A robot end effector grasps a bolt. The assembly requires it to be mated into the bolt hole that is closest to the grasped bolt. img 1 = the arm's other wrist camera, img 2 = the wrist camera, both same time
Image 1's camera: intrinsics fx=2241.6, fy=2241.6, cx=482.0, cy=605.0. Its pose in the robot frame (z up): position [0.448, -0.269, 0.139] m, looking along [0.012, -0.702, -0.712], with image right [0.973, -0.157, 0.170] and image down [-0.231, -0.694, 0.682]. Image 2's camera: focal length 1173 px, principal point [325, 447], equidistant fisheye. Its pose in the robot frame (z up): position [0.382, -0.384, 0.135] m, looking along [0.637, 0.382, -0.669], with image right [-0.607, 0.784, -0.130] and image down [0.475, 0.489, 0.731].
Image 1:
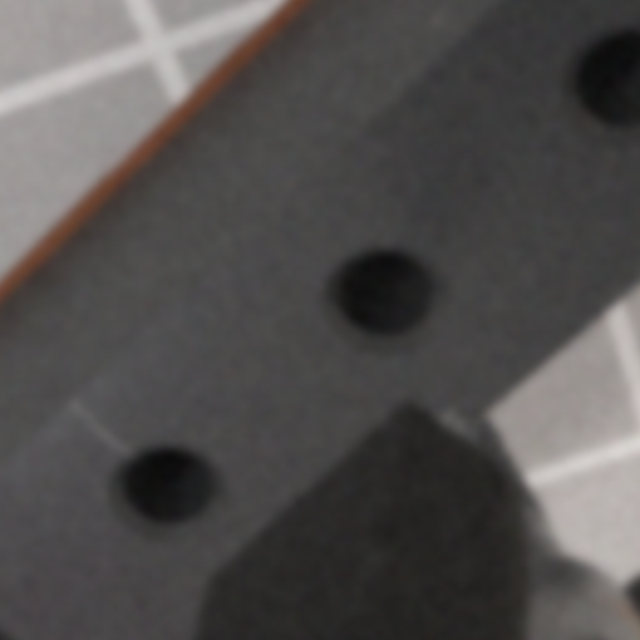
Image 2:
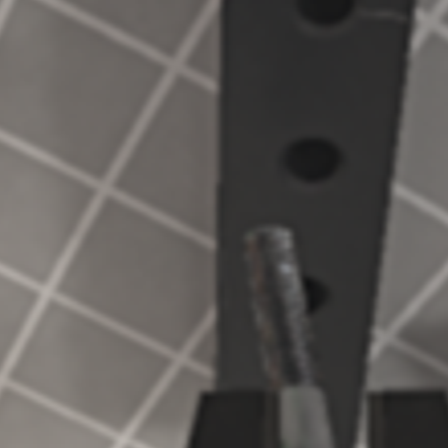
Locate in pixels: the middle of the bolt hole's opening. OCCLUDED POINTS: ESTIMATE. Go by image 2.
[312, 165]
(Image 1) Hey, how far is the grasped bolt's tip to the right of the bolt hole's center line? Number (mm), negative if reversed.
3.5
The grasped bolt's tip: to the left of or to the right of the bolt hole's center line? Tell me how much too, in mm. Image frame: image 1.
3.5 mm right
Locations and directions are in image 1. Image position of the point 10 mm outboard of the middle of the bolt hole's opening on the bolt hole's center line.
[393, 388]
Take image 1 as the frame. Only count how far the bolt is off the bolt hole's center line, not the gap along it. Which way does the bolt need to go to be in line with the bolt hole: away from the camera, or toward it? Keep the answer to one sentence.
It needs to go toward the camera.
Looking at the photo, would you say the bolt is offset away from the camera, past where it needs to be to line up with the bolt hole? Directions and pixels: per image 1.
Yes
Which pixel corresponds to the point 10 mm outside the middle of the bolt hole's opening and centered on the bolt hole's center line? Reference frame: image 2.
[312, 219]
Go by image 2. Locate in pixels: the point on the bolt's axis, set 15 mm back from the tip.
[291, 364]
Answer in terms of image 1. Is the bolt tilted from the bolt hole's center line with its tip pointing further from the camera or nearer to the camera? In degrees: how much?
18 degrees further
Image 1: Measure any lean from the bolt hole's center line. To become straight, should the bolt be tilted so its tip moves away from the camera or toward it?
It should be tilted so its tip moves toward the camera.
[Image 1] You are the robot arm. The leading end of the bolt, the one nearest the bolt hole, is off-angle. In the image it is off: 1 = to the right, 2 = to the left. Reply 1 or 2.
2
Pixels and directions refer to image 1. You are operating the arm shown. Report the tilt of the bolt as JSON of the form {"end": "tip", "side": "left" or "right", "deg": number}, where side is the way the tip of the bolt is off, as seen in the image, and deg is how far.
{"end": "tip", "side": "left", "deg": 5}
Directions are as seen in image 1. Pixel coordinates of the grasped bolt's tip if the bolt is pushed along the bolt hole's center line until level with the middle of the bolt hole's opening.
[446, 335]
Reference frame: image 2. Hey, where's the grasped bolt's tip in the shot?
[268, 239]
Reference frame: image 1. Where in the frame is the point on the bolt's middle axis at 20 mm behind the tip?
[511, 555]
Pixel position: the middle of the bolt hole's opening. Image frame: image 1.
[386, 301]
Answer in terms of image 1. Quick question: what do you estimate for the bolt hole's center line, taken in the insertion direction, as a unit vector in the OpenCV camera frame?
[-0.08, -0.61, 0.79]
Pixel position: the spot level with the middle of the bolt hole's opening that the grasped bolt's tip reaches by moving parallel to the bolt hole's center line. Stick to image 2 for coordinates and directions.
[271, 169]
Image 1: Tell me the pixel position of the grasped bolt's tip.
[460, 449]
